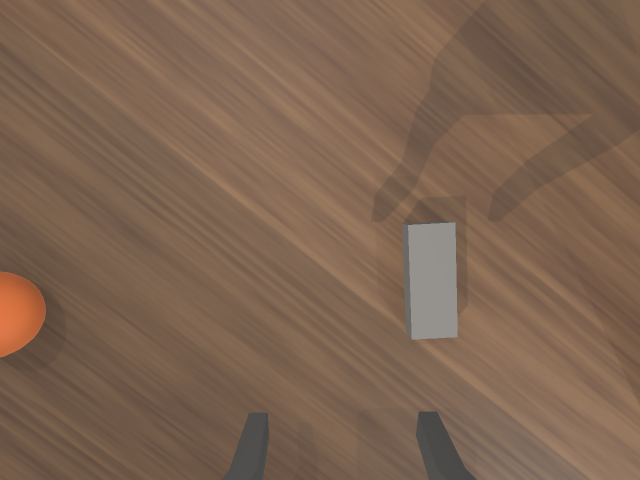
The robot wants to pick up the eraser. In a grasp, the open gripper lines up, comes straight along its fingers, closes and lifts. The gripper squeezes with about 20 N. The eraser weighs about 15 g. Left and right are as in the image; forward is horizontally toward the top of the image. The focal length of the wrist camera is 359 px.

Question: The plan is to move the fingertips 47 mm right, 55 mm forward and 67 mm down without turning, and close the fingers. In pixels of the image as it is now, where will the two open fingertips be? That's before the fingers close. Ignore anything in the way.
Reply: (373, 249) and (474, 248)

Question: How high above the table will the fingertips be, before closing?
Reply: 6 mm

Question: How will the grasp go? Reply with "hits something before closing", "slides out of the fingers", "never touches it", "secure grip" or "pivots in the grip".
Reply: secure grip
